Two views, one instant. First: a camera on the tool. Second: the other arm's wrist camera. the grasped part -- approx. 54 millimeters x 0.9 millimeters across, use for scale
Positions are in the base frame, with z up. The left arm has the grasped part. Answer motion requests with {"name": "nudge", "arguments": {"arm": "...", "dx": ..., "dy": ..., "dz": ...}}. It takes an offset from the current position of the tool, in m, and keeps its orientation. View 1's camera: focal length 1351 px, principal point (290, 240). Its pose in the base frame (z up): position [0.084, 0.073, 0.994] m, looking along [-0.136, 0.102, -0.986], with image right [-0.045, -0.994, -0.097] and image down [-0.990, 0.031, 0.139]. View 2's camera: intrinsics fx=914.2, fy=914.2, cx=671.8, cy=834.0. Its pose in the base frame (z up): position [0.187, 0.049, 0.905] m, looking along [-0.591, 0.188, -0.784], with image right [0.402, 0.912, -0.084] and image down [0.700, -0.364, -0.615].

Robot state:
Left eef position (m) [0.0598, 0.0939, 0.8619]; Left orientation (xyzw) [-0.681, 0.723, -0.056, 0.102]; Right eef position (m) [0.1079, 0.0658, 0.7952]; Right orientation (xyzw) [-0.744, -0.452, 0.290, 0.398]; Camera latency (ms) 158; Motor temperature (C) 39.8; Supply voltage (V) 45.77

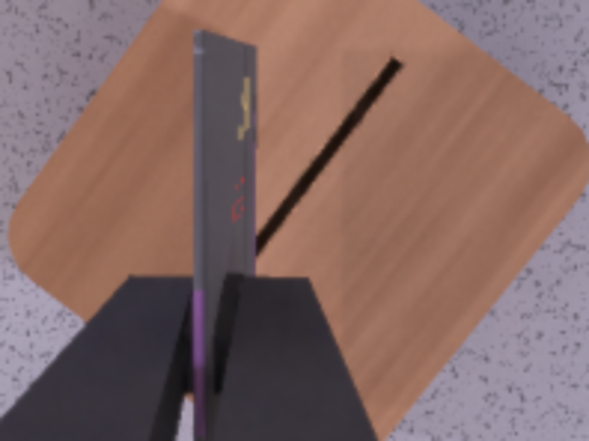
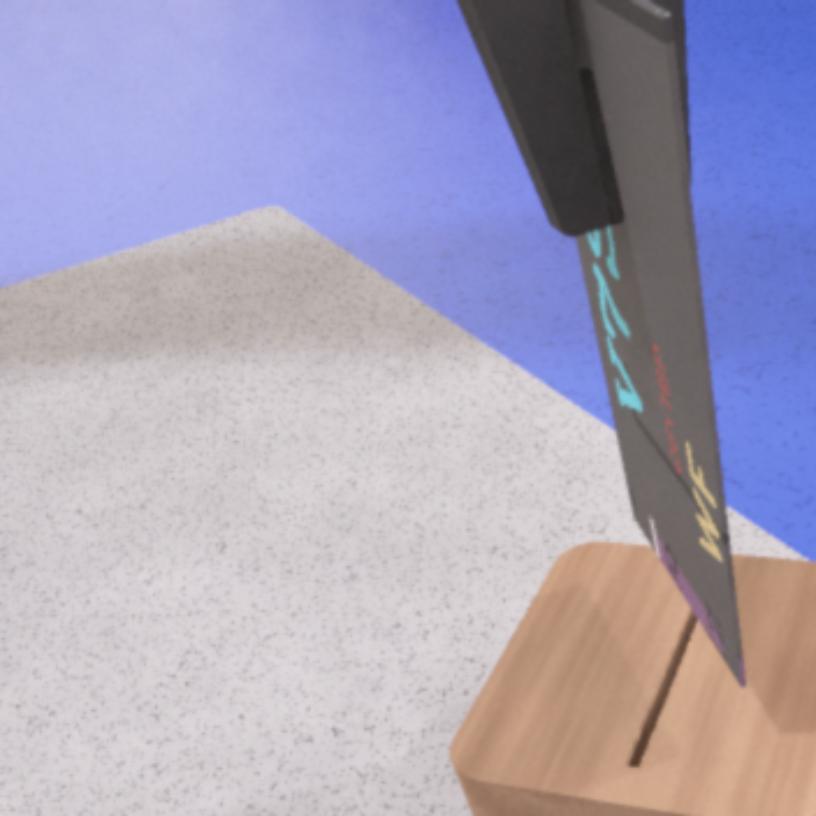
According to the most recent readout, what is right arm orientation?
[-0.744, -0.452, 0.290, 0.398]

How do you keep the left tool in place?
{"name": "nudge", "arguments": {"arm": "left", "dx": 0.0000, "dy": 0.0000, "dz": 0.0000}}
